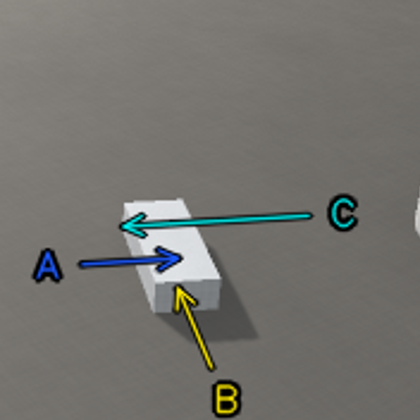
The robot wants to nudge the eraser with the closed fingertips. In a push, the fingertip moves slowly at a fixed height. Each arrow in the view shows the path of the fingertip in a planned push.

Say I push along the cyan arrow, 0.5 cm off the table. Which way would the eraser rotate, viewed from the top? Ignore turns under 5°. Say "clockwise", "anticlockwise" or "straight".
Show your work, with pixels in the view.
The push goes from [309, 215] to [124, 226].
In the view, it goes mostly left.
The center of mass is at [168, 253].
The push's line passes above the center of mass.
Pushing left, above the center of mass, turns it counterclockwise.
Answer: anticlockwise
